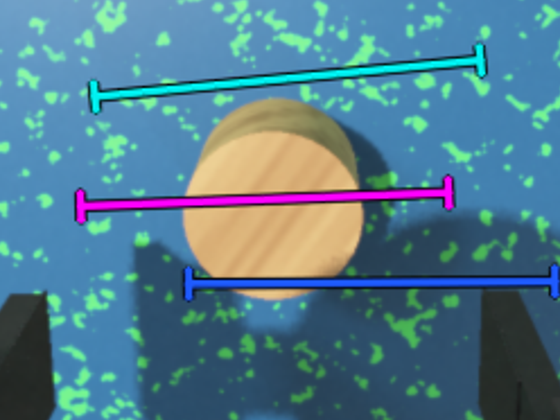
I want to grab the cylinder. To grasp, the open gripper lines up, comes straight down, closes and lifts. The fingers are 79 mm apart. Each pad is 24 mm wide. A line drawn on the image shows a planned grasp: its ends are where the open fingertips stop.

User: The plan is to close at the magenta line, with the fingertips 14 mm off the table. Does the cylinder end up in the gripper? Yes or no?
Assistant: Yes
